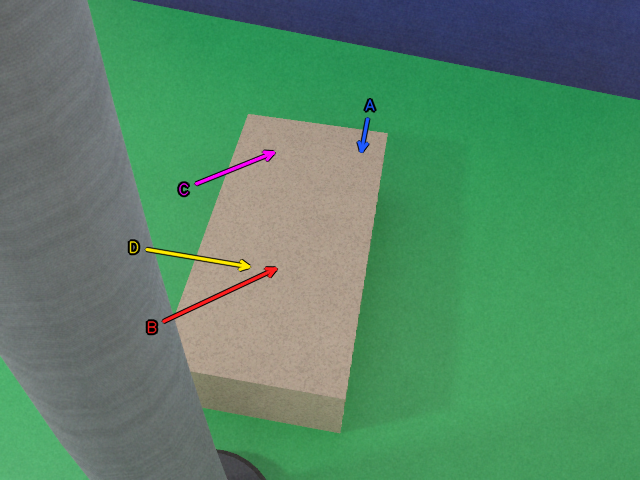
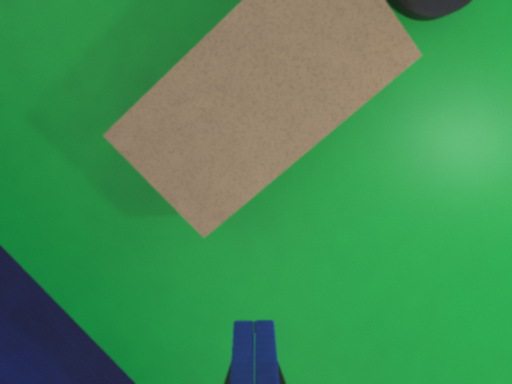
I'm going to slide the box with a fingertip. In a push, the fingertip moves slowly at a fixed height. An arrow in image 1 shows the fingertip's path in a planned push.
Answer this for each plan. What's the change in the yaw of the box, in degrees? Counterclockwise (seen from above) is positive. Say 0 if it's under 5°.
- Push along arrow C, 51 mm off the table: -15
